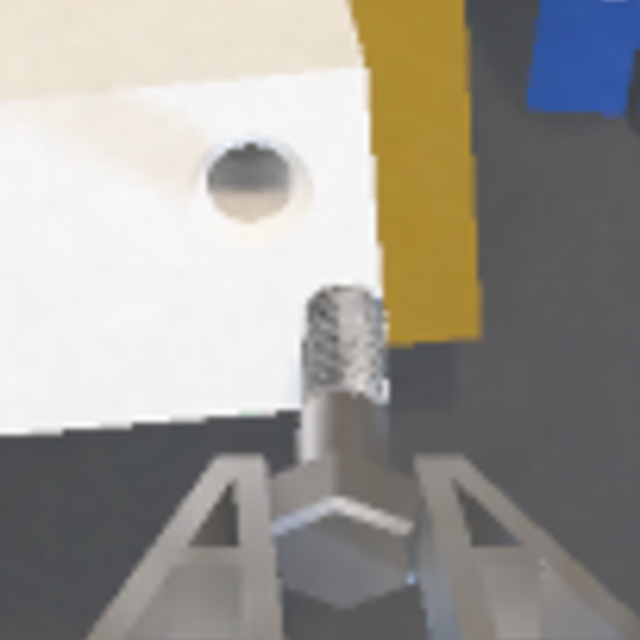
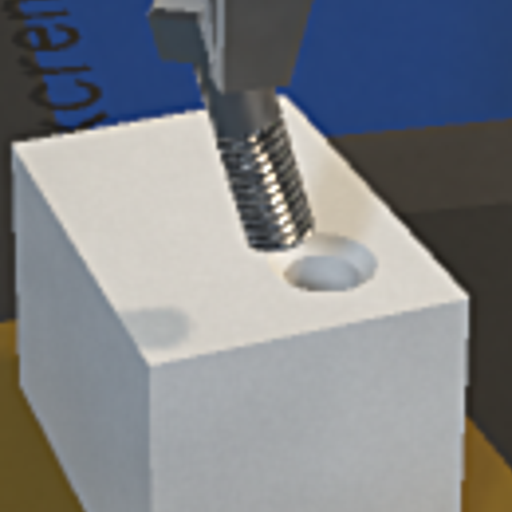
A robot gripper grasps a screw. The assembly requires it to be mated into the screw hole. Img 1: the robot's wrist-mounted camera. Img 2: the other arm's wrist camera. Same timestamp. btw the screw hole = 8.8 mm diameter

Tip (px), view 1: (344, 309)
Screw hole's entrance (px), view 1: (250, 191)
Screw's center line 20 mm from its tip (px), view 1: (342, 465)
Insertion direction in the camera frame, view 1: [0.00, -0.36, 0.93]
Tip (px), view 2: (280, 234)
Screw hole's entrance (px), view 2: (322, 261)
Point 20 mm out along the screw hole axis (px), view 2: (325, 106)
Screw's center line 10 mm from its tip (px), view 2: (257, 155)
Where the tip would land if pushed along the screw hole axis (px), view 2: (280, 313)
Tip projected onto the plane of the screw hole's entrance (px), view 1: (335, 261)
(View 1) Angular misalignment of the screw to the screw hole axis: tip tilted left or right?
Right
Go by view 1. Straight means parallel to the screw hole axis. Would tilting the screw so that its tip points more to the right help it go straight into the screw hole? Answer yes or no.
no
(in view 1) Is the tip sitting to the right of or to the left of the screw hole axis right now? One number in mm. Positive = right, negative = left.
7.4
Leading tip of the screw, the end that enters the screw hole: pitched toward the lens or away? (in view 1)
Toward the lens
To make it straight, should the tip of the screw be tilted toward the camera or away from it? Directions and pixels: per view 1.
The tip should be tilted 14° away from the camera.
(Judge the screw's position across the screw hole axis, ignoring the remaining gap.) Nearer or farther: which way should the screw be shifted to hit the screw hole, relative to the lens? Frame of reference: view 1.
Nearer
